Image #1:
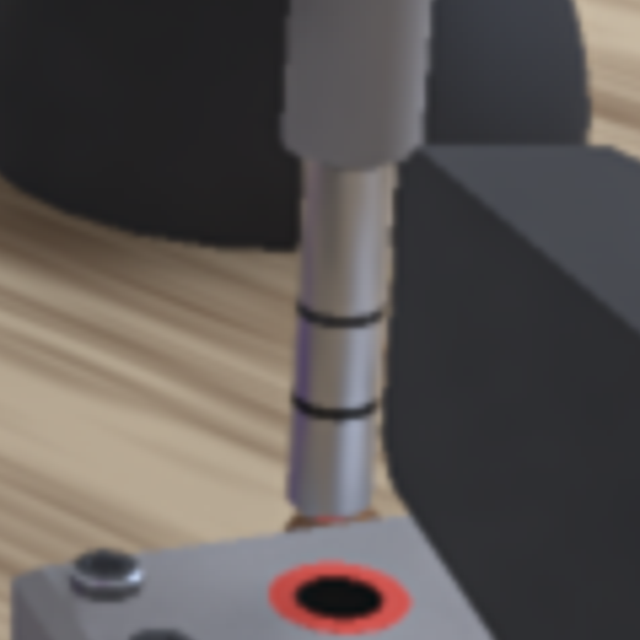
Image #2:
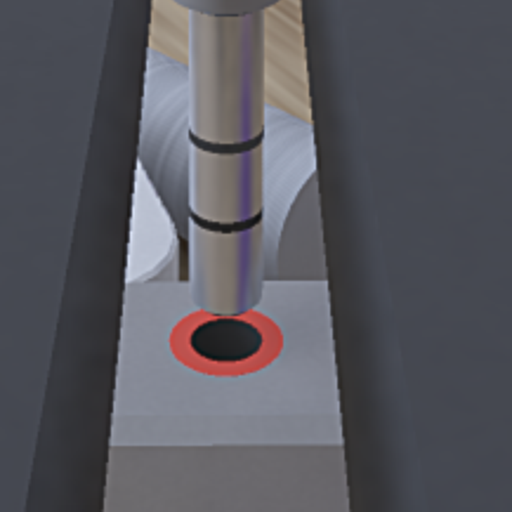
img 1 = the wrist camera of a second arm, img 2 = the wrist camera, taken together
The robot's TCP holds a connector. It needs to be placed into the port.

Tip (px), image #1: [327, 507]
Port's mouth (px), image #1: [339, 598]
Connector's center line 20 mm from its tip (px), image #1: [343, 266]
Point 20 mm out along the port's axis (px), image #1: [355, 360]
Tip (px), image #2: [226, 302]
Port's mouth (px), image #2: [226, 340]
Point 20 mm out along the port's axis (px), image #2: [226, 144]
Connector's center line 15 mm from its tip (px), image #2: [226, 151]
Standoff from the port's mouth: 6 mm
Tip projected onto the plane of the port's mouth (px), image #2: [226, 361]
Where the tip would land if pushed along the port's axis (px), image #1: [323, 578]
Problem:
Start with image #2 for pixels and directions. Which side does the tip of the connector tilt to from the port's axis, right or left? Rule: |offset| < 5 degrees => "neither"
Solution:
neither
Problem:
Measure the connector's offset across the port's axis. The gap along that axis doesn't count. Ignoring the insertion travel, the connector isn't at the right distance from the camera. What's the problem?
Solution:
It's too close to the camera.
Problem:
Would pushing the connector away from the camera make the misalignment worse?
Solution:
No
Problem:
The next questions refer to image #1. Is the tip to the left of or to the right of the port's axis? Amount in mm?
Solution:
1 mm left
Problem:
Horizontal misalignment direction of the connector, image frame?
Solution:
left
